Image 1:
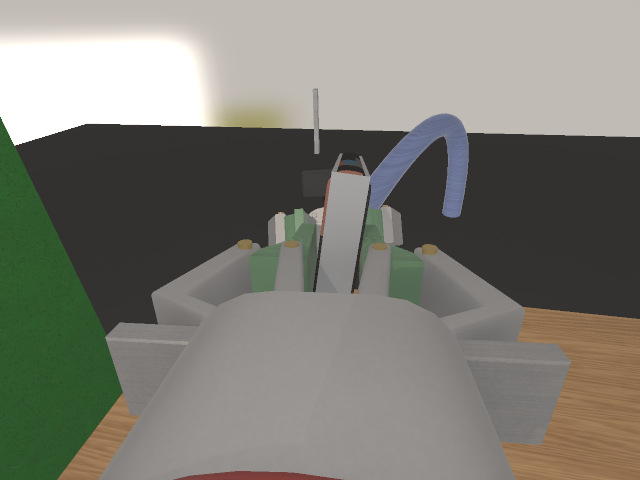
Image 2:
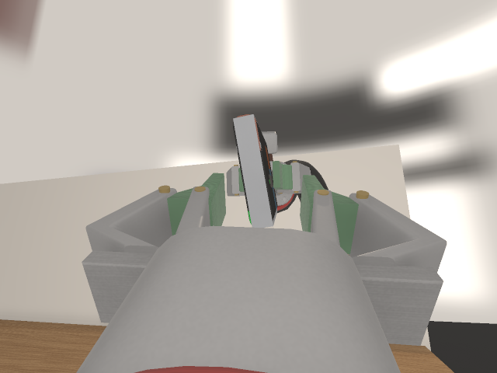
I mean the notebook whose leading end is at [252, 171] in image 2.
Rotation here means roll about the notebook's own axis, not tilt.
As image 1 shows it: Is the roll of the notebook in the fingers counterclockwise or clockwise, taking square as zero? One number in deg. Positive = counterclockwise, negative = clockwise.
-7
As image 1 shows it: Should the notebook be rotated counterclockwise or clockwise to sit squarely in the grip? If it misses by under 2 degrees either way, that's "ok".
Counterclockwise
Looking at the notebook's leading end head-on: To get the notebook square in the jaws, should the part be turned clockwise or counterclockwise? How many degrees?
Clockwise, 7 degrees
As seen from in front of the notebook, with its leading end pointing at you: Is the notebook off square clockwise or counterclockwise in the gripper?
Counterclockwise
